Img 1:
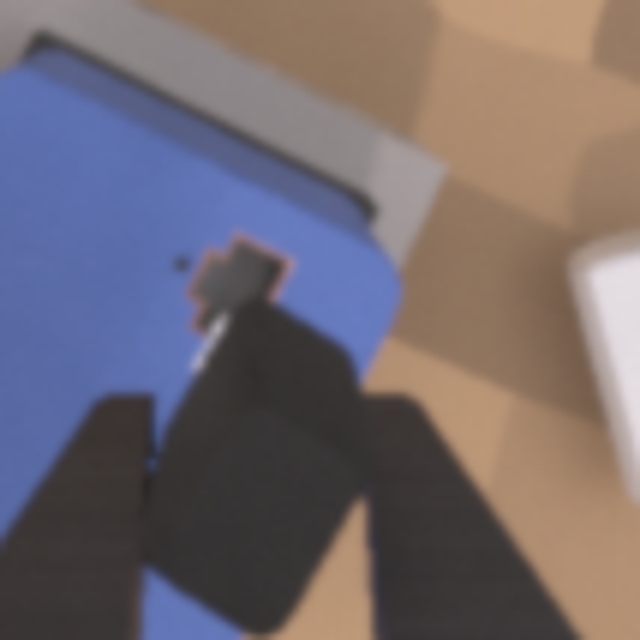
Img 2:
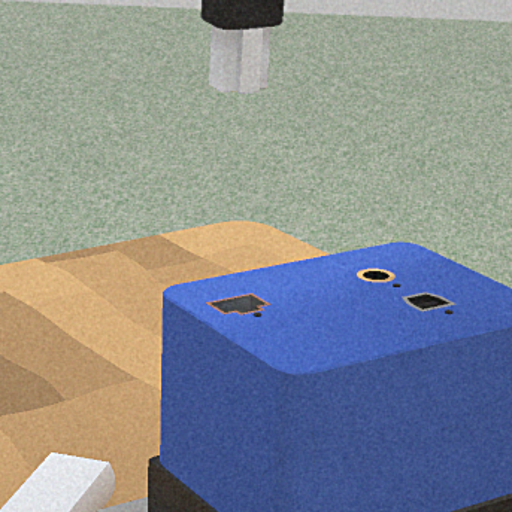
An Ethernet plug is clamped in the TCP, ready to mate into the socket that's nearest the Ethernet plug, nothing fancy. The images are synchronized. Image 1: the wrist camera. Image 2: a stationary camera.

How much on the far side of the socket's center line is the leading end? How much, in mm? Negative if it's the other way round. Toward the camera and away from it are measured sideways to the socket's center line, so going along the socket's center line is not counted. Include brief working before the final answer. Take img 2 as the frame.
Leading end at (237, 86), socket at (238, 303)
Gap along the axis ≈ 55.0 mm
Pushed straight in, it lands at (229, 308)
Its miss has a component of 5.0 px to the near side
Scale that way ≈ 1.51 px/mm
Offset = 5.0 / 1.51 = 3.3 mm
Answer: -3.3
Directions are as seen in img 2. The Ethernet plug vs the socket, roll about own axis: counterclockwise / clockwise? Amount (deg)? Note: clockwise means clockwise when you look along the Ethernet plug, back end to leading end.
4 degrees clockwise
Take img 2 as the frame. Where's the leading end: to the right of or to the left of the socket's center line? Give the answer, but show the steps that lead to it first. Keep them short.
Leading end at (237, 86), socket at (238, 303)
Gap along the axis ≈ 55.0 mm
Pushed straight in, it lands at (229, 308)
Its miss has a component of 8.1 px left
Scale that way ≈ 4.08 px/mm
Offset = 8.1 / 4.08 = 2.0 mm
Answer: left
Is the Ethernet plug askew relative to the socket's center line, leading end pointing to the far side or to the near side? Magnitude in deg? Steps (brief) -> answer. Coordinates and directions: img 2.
If it were straight, the Ethernet plug would be seen about 76° from end-on
It's seen about 74° from end-on
Its back end leans 76 - 74 = 2° to the near side, so its leading end points to the far side
Answer: 2 degrees to the far side
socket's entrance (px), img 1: (241, 294)
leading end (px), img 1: (258, 367)
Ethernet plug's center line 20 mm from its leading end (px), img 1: (258, 420)
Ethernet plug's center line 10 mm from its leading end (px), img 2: (240, 44)
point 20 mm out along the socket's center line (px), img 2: (241, 226)
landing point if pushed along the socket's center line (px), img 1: (242, 263)
